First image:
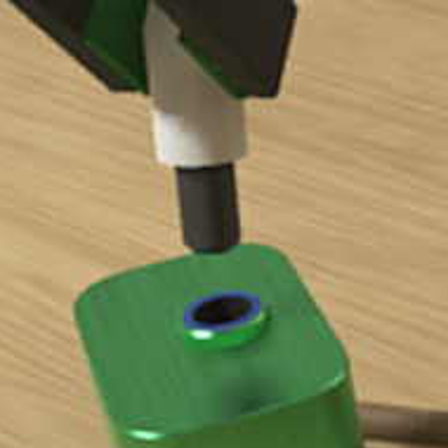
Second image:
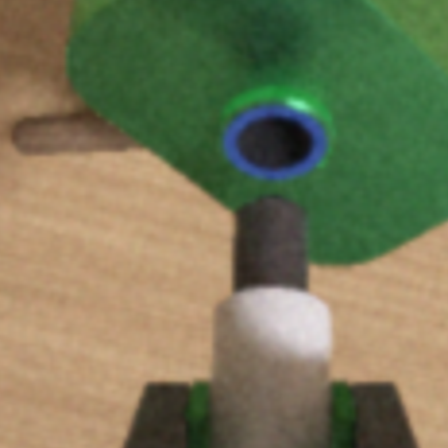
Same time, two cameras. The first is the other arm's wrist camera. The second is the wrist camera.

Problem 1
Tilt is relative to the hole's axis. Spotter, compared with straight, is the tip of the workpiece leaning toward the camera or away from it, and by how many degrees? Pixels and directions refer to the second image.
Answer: Toward the camera, 12.6°
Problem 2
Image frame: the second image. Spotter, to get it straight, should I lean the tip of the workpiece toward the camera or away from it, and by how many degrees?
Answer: Away from the camera, 12.6°
